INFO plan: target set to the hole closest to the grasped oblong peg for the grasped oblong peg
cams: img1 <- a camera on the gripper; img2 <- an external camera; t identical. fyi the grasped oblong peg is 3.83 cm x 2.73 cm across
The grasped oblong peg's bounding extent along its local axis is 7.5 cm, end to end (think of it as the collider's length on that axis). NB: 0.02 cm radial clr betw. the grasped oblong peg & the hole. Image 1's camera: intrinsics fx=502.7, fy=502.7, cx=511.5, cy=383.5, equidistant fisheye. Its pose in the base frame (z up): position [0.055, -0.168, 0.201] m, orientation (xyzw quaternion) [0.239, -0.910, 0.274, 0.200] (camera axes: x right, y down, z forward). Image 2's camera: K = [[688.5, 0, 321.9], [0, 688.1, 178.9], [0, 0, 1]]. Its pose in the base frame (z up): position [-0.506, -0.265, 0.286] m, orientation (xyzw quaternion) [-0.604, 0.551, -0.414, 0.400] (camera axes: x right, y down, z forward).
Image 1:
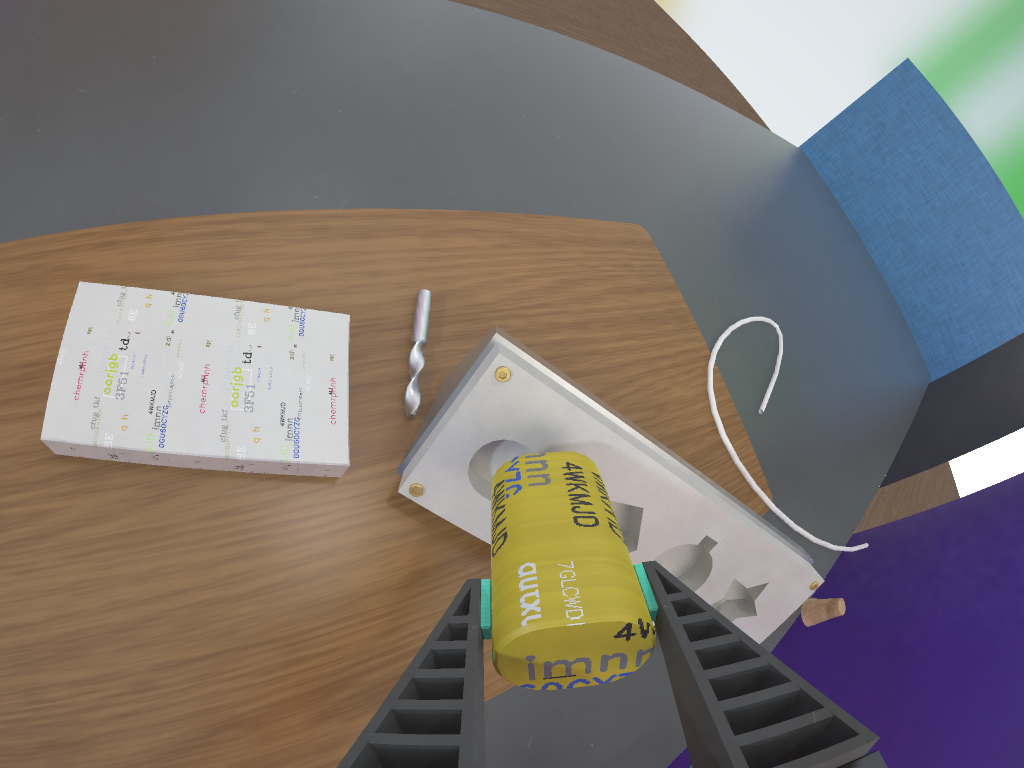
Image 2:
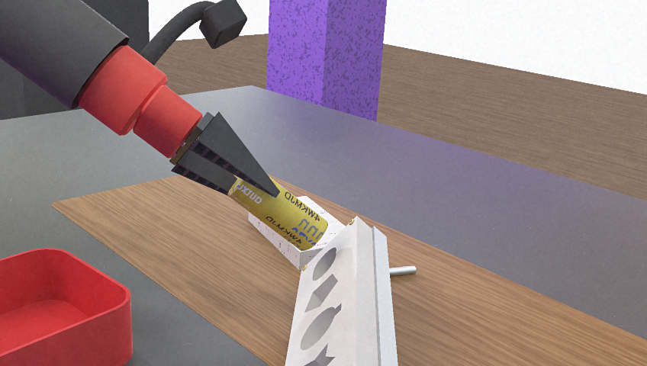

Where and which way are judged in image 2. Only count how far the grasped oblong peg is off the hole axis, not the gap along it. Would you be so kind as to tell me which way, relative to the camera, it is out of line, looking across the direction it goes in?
Toward the camera
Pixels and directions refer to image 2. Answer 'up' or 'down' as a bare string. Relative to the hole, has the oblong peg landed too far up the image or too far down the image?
up
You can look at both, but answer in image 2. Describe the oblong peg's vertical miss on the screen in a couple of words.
Too far up
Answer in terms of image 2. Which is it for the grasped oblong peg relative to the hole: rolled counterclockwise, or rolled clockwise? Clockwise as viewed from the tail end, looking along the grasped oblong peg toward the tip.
counterclockwise
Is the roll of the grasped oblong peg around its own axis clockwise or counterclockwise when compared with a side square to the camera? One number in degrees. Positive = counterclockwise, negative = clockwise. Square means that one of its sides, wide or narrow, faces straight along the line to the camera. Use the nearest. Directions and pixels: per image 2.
19
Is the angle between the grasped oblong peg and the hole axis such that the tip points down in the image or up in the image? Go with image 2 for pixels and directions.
up
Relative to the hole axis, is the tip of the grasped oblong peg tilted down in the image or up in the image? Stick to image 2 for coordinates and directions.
up
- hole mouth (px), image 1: x=515, y=478
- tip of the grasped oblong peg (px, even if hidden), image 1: x=546, y=485
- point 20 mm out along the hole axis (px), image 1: x=518, y=506
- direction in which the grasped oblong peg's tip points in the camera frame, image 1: [-0.04, -0.37, 0.93]
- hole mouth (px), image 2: x=324, y=263
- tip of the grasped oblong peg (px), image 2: x=315, y=237
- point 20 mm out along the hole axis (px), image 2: x=305, y=248
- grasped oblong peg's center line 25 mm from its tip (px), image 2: x=290, y=218
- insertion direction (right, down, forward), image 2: [0.74, 0.65, 0.19]
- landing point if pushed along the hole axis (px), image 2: x=335, y=254
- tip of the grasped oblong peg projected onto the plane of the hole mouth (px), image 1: x=539, y=457
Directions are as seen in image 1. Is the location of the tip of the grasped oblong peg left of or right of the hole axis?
right
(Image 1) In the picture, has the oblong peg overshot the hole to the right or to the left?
It has overshot to the right.
